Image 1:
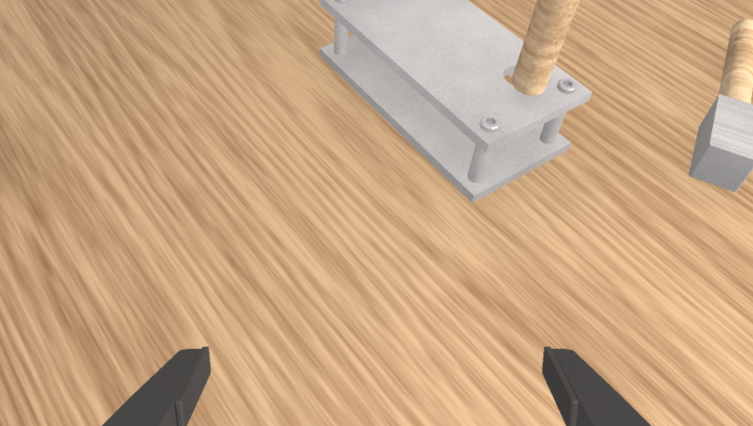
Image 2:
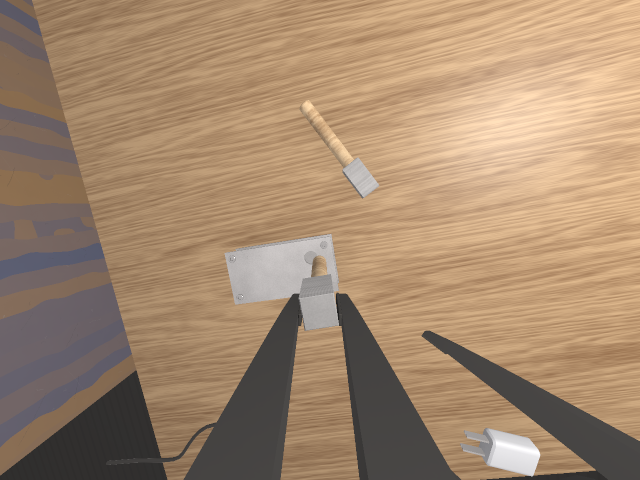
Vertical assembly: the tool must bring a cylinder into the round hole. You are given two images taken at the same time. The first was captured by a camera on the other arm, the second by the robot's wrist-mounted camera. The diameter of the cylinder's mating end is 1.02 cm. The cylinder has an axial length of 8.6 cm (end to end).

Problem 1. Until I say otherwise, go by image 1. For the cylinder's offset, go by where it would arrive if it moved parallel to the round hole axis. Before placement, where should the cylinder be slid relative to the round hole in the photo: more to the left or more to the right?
It should be slid more to the left.
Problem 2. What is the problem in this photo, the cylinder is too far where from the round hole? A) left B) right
B
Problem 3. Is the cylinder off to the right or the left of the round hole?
It's off to the right.
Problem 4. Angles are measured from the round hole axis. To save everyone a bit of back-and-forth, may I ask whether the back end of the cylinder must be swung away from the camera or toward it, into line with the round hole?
Away
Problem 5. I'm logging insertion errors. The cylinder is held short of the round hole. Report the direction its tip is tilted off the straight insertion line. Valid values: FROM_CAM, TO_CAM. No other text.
FROM_CAM
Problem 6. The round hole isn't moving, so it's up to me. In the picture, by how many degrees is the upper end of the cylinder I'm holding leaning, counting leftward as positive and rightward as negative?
-2°
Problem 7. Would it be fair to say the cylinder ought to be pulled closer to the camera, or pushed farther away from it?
pushed
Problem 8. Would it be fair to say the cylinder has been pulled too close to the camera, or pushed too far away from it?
pulled
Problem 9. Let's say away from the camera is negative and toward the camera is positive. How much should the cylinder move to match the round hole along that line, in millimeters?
-7 mm
